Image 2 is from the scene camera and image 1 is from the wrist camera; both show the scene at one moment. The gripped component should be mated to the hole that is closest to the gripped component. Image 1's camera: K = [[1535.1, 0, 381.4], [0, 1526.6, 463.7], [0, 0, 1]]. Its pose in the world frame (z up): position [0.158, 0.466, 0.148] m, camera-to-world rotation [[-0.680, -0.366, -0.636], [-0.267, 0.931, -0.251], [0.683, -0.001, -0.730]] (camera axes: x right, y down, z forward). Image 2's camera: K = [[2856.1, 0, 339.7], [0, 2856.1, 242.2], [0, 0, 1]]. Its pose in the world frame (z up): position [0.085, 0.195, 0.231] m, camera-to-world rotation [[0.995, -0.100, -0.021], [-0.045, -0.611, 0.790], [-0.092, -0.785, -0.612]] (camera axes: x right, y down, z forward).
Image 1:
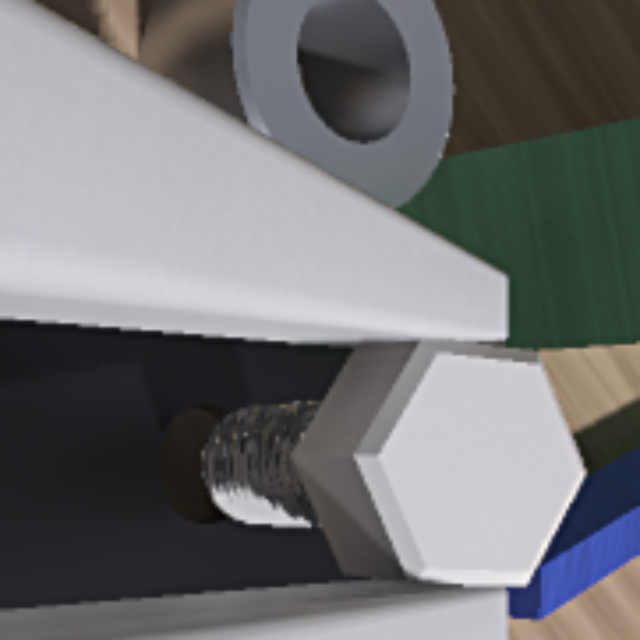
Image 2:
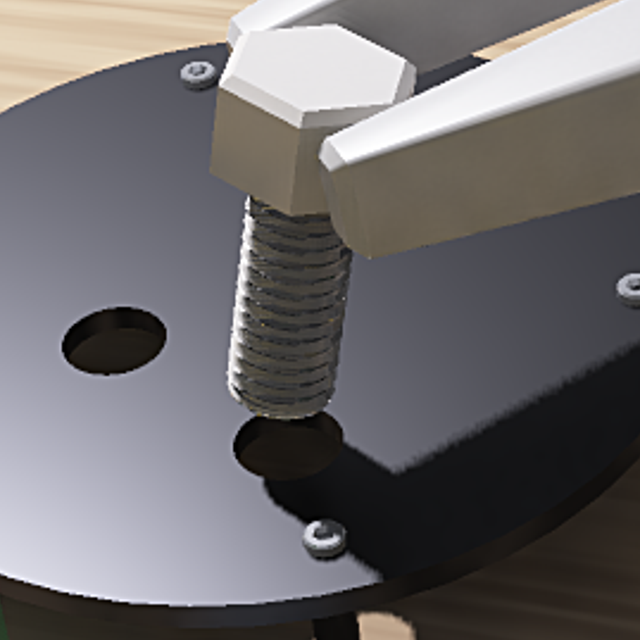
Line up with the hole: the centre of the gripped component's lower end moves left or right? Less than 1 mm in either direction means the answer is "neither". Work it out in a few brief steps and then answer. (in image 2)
Tip at (279, 389), hole at (288, 442)
Gap along the axis ≈ 7.8 mm
Pushed straight in, it lands at (287, 442)
Its miss has a component of 1.3 px left
Scale that way ≈ 9.04 px/mm
Offset = 1.3 / 9.04 = 0.1 mm
=> neither

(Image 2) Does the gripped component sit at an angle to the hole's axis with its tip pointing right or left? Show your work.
Tip at (279, 389)
30 mm back along its center line: (309, 155)
If it were straight, that would be at (249, 168)
The difference has a component of 61.4 px right
At about 9.72 px/mm, that's 61.4 / 9.72 = 6.3 mm
Its tail end leans asin(6.3 / 30) = 12° that way, so its tip points left
=> left

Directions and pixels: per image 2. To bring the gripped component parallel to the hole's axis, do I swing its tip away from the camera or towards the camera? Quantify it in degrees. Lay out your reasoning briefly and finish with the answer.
If it were straight, the gripped component would be seen about 49° from end-on
It's seen about 54° from end-on
Its tail end leans 54 - 49 = 5° away from the camera, so its tip points towards the camera
=> 5° away

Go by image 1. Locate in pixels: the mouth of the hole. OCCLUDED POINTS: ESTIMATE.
(206, 464)

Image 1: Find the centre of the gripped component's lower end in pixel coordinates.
(254, 464)

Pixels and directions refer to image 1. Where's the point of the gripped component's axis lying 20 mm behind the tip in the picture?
(353, 464)

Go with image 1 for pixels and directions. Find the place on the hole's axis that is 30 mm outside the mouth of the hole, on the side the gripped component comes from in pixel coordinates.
(409, 464)

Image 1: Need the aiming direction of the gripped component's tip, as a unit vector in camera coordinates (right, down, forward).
[-0.51, 0.00, 0.86]

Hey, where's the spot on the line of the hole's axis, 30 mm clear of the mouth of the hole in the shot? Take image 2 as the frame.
(258, 228)

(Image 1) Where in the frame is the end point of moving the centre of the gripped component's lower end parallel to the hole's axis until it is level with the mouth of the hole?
(207, 464)

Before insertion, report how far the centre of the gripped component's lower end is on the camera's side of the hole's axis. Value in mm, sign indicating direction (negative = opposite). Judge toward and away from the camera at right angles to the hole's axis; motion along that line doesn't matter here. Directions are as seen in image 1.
-0.1
